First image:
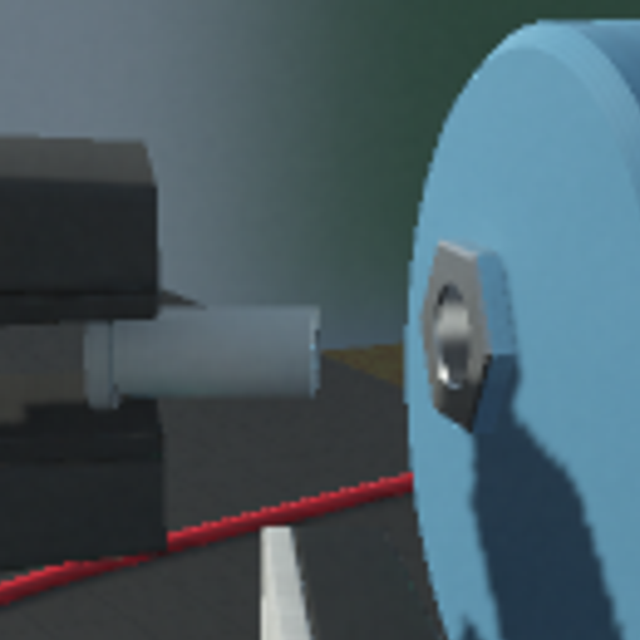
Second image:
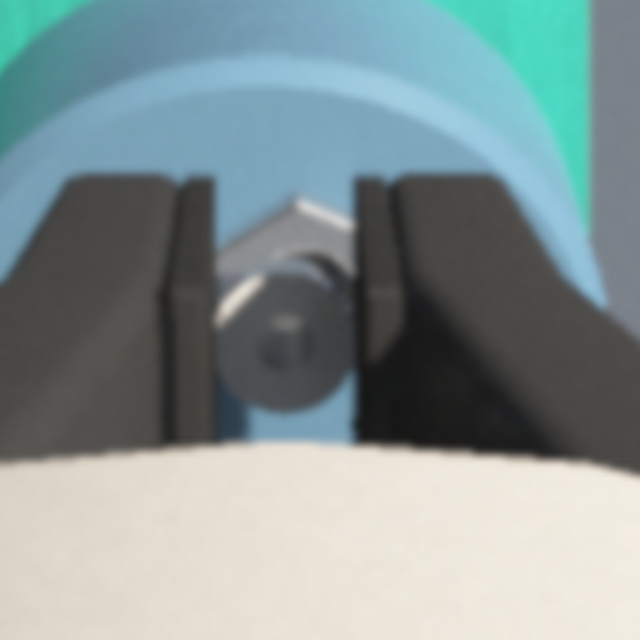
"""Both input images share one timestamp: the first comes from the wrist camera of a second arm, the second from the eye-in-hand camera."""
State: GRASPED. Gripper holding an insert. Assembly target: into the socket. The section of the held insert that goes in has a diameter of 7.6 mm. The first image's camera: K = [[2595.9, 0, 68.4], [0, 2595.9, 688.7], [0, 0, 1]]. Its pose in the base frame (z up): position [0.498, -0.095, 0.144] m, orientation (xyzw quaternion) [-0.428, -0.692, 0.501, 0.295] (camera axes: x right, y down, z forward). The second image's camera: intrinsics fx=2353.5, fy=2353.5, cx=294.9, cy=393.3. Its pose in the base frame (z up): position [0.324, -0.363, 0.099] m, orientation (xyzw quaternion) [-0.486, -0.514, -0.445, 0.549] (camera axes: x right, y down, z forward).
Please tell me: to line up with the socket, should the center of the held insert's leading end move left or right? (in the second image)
Right
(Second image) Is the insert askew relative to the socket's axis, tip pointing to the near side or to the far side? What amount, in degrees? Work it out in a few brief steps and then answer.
Tip at (284, 304)
10 mm back along its center line: (284, 324)
If it were straight, that would be at (289, 369)
The difference has a component of 41.2 px to the near side
At about 11.44 px/mm, that's 41.2 / 11.44 = 3.6 mm
Its tail end leans asin(3.6 / 10) = 21° that way, so its tip points to the far side
So: Far side, 21 degrees
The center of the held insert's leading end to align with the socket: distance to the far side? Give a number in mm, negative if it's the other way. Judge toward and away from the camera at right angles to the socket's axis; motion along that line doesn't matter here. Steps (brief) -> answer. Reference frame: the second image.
The second image: tip at (284, 304), socket at (305, 295)
The first image: tip at (315, 352), socket at (451, 336)
Let g be the gap along the axis, d the offset away from the second image's camera, and s the offset to the right in the second image
s ≈ -1.7 mm
In the second image it looks 0.6 mm out along the axis: 0.49 g + 0.87 d + 0.01 s = 0.6
In the first image it looks 11.7 mm out along the axis: 0.94 g - 0.33 d - 0.07 s = 11.7
Solving: g = 10.5 mm, d = -5.2 mm
So: 5.2
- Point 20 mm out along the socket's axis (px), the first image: (224, 350)
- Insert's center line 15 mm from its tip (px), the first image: (143, 351)
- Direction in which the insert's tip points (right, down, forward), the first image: [0.99, 0.03, -0.16]
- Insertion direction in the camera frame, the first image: [0.98, -0.08, 0.19]
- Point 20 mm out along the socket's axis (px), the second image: (316, 421)
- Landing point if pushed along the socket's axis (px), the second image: (280, 243)
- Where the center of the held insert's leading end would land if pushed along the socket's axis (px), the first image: (430, 344)
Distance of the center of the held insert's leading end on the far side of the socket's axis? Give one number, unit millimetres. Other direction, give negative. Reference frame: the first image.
5.4
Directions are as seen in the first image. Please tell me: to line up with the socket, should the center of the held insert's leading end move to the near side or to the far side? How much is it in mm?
Near side, 5.4 mm
